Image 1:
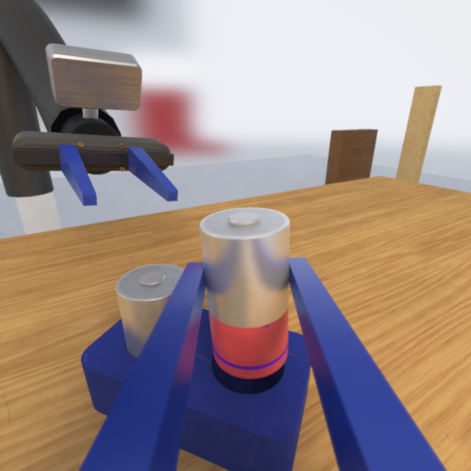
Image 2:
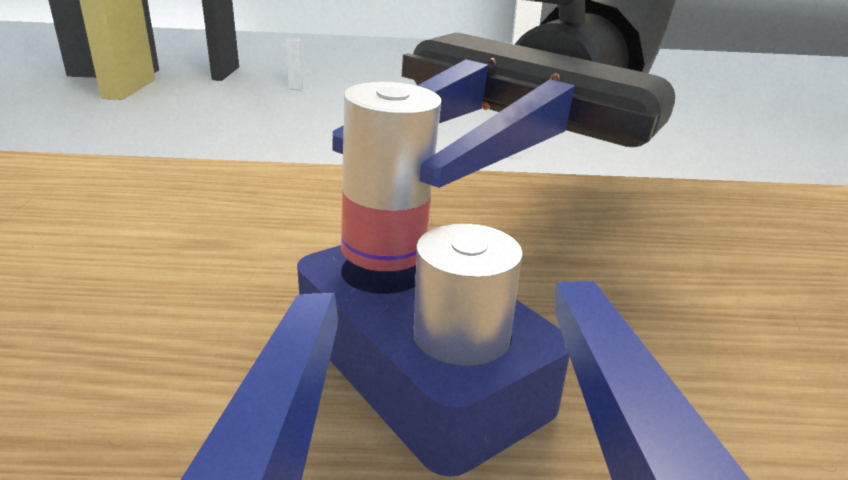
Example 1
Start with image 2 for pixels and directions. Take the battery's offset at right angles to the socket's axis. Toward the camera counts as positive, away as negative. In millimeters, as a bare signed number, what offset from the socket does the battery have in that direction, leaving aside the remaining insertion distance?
-1.5
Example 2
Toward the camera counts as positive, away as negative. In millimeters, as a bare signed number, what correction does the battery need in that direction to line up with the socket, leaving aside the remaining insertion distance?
1.5
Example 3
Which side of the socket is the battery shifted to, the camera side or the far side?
The far side, 1.5 mm.
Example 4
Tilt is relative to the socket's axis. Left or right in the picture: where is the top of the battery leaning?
Right
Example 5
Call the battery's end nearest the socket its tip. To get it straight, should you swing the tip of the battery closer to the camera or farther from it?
closer
